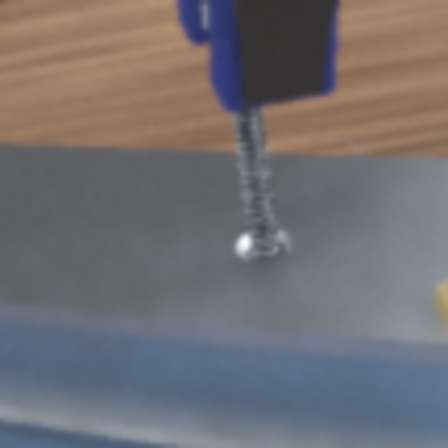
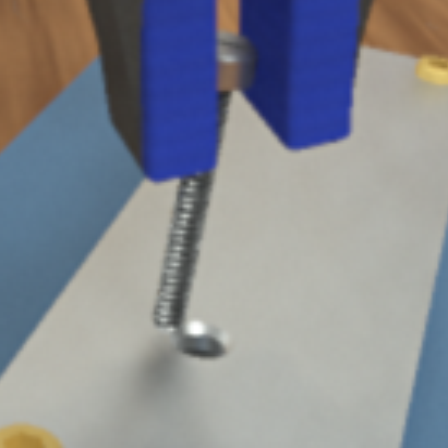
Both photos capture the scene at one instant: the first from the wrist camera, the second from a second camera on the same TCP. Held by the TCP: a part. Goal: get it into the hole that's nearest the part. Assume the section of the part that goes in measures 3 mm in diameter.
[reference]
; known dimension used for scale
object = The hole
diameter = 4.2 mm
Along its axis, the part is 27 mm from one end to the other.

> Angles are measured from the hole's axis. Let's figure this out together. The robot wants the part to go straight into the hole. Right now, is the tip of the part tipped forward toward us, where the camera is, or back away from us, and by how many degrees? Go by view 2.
Back away from us, 2 degrees.
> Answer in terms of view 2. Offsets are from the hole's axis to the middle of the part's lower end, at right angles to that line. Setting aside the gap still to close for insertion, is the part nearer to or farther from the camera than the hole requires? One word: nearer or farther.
nearer
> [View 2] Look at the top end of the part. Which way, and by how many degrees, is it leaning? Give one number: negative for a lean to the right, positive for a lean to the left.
-2°
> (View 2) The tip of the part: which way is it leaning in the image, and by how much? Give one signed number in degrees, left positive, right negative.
2°
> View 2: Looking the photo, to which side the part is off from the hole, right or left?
Left
